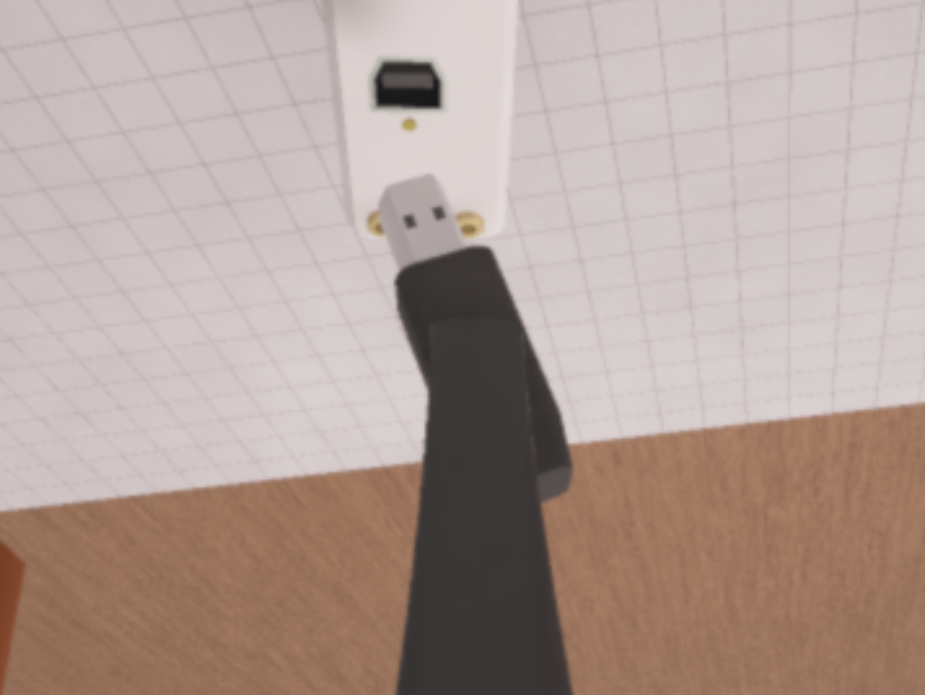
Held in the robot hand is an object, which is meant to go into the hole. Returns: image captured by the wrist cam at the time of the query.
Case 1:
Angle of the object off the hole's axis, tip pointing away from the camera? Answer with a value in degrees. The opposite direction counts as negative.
-7

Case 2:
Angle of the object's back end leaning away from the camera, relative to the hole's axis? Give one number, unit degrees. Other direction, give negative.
7

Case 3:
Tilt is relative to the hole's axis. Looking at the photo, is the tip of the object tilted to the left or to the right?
To the left.

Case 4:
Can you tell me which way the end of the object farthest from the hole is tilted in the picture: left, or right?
Right

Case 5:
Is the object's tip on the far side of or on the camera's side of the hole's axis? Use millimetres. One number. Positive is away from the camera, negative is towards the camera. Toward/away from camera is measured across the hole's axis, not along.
0

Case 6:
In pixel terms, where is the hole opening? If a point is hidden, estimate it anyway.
(407, 85)

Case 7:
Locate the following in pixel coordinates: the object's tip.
(409, 195)

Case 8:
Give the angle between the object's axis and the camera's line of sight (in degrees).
58

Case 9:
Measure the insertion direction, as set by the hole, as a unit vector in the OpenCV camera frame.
[-0.03, -0.87, 0.50]

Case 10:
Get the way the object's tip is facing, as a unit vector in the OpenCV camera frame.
[-0.36, -0.87, 0.33]

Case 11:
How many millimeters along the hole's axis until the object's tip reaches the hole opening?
18 mm

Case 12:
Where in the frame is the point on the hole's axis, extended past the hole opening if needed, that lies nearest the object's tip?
(404, 194)

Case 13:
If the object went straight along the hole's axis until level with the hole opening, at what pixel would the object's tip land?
(412, 86)

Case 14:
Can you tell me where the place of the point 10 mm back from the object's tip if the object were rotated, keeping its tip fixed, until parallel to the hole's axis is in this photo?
(408, 261)
